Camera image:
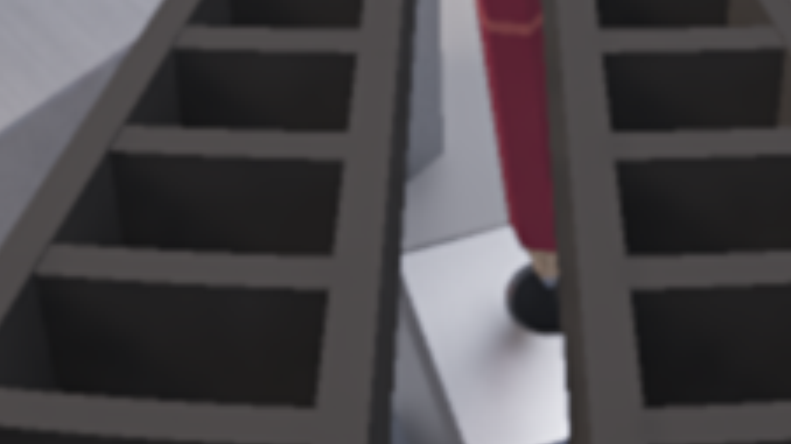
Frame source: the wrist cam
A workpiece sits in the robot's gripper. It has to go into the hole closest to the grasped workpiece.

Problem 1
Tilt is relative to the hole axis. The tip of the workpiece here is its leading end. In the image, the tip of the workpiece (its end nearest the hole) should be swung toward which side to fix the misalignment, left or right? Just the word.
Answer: left

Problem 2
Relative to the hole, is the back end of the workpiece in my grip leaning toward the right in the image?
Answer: No

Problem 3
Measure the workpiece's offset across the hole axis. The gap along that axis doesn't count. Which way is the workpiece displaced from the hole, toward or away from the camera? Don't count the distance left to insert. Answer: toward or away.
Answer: away

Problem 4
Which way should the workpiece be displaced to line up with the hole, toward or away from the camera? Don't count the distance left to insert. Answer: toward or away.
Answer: toward
